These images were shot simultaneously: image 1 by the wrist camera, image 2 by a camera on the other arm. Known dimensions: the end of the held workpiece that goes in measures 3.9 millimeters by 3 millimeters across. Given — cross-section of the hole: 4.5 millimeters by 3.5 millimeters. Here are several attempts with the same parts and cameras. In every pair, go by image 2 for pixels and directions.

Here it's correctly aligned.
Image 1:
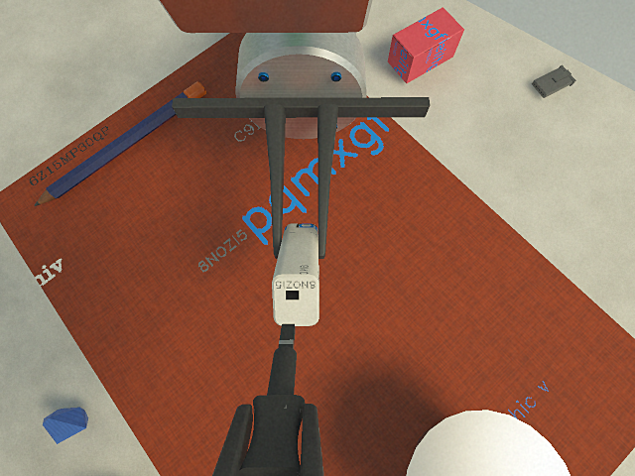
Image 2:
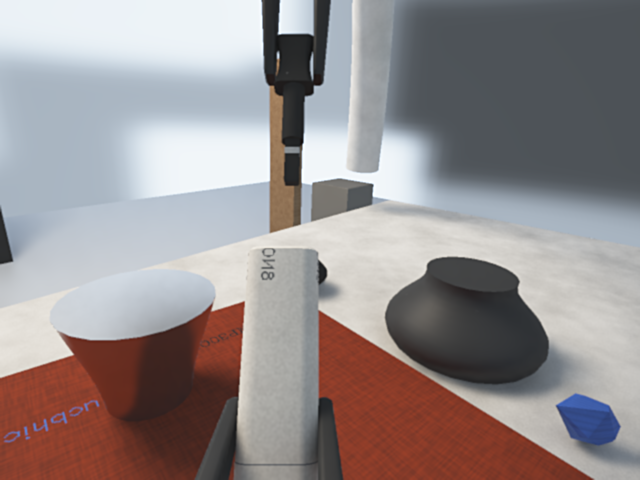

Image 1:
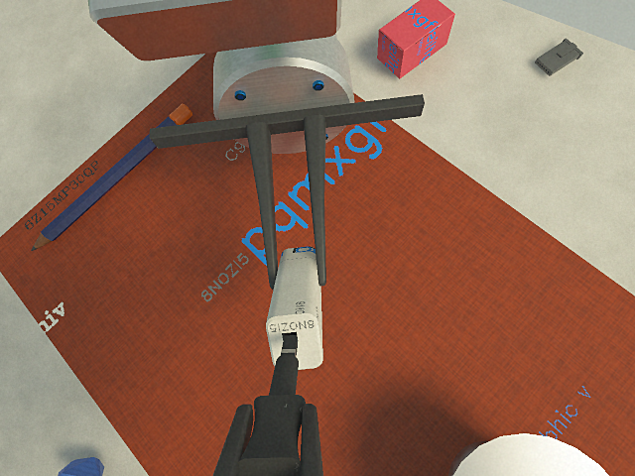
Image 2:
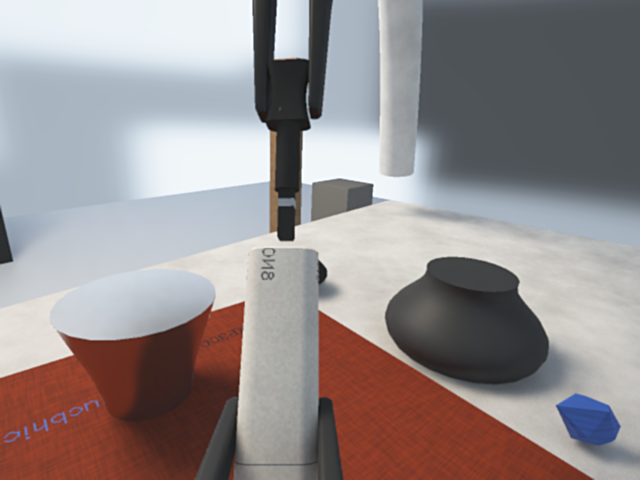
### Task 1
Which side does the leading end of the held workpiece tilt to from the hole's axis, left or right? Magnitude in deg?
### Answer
0°

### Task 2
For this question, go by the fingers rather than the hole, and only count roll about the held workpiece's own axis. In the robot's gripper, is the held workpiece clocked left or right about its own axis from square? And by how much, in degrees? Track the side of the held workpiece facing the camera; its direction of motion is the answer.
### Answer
Right, 2°

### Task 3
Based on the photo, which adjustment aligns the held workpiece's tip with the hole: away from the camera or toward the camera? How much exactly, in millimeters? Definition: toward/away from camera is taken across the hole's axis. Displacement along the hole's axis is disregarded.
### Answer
Away, 2 mm

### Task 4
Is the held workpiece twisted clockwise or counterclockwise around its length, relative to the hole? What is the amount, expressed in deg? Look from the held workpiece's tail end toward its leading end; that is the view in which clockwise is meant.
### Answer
Clockwise, 4°

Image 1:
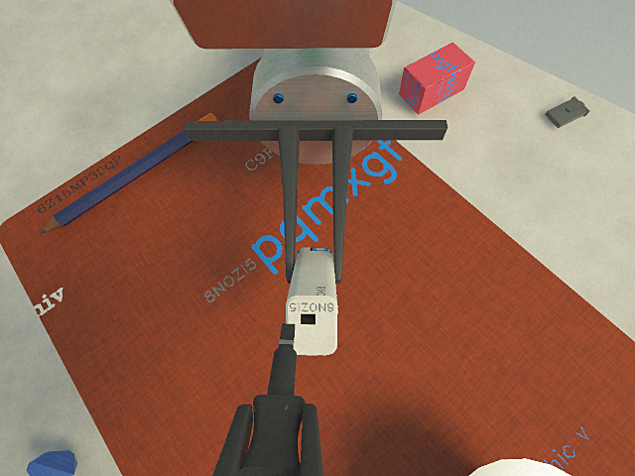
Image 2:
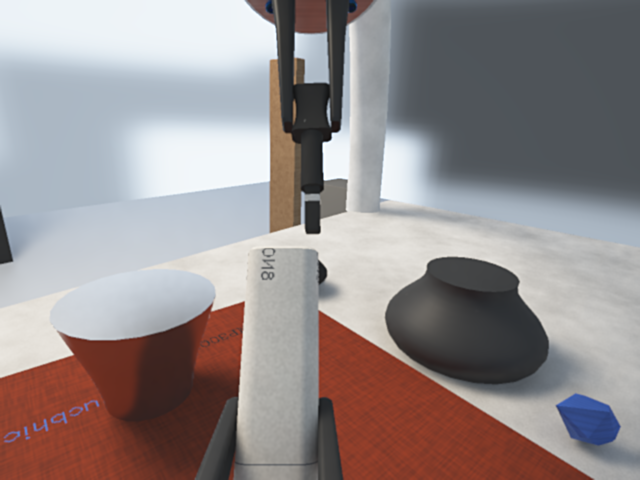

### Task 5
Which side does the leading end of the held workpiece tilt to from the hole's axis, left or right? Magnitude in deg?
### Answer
Right, 1°

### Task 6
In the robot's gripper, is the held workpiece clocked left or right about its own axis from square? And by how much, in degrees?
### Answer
Left, 3°

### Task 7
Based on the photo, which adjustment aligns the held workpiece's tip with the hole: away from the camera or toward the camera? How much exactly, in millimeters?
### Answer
Away, 1 mm

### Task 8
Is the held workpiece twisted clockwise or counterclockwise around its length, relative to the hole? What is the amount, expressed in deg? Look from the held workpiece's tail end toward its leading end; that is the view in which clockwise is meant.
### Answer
Clockwise, 3°

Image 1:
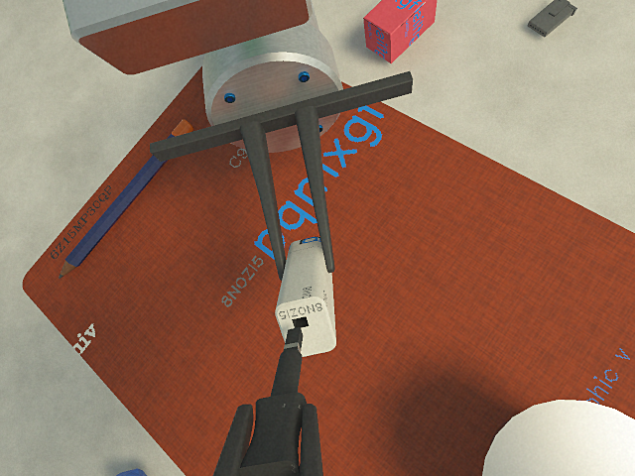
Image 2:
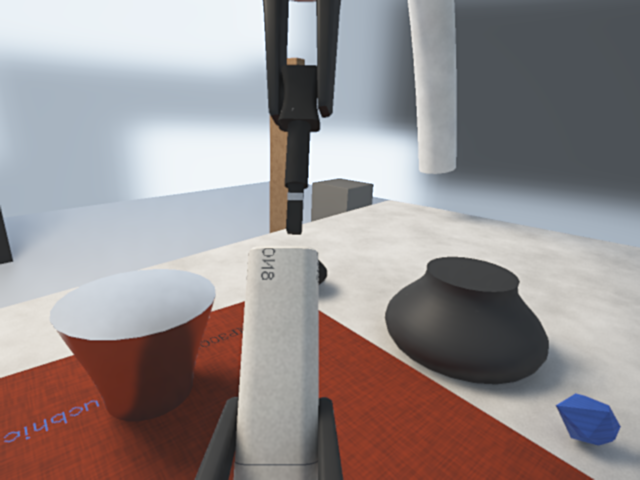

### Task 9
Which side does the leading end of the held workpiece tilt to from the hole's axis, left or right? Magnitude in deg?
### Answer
Left, 1°

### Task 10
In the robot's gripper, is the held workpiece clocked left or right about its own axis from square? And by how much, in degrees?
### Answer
Right, 14°

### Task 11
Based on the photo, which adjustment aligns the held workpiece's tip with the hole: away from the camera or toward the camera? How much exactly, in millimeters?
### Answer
Away, 1 mm

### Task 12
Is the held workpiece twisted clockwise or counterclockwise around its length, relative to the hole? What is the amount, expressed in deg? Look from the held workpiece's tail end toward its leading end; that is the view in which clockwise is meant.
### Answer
0°
